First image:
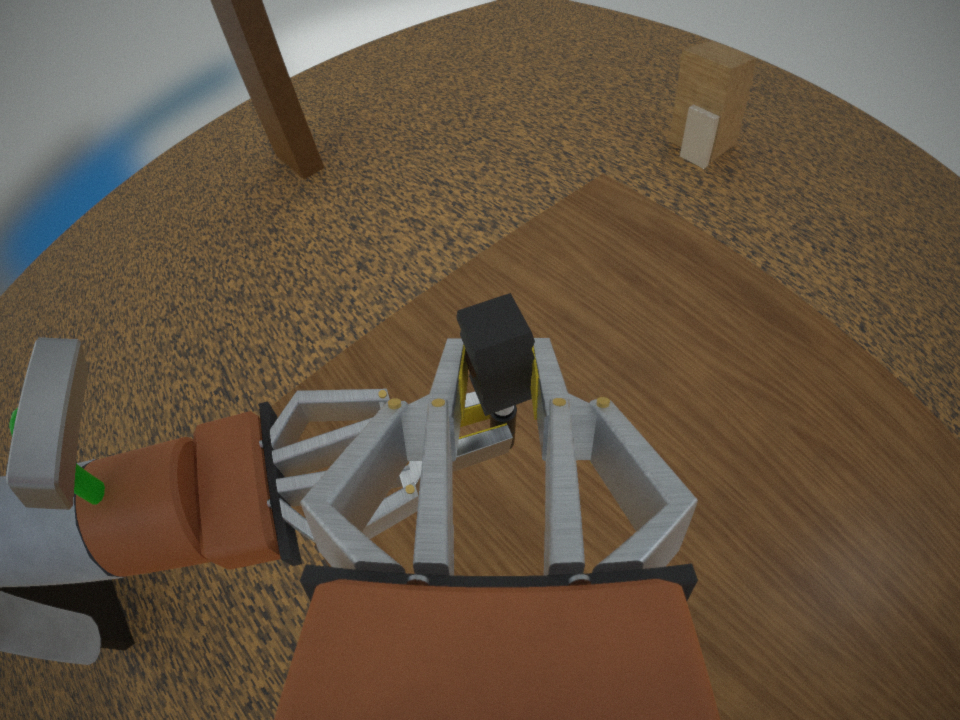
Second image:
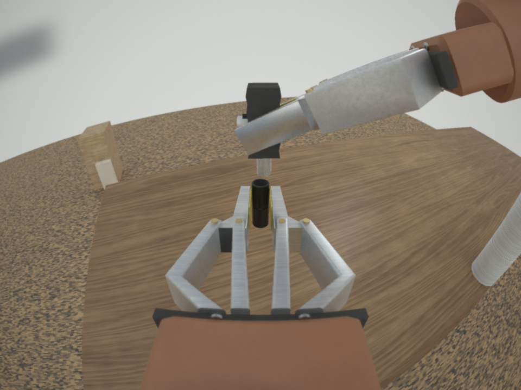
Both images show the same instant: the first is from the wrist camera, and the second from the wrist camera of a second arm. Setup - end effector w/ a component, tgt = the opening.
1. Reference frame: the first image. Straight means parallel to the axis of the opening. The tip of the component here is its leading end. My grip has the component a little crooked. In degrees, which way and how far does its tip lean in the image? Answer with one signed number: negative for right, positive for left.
-3°
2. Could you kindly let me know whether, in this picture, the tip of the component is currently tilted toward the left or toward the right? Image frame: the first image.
The tip is tilted toward the right.
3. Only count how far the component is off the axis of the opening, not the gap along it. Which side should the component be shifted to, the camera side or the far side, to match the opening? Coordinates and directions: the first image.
The far side, 3.1 mm.
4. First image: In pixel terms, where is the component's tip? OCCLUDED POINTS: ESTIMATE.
(503, 406)
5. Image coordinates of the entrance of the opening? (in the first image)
(503, 409)
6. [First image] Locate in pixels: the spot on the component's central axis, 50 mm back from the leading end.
(497, 350)
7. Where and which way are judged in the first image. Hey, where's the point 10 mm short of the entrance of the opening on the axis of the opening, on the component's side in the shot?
(503, 400)
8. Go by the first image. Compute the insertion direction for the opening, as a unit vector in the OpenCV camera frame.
[0.04, 0.55, 0.83]
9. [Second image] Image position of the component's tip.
(264, 173)
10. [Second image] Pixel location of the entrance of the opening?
(260, 182)
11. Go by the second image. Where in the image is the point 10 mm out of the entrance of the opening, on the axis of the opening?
(260, 171)
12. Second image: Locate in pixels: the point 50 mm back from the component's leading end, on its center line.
(263, 112)
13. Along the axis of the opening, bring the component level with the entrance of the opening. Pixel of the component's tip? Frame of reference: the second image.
(264, 183)
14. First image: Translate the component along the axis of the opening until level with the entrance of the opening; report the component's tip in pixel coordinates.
(503, 414)
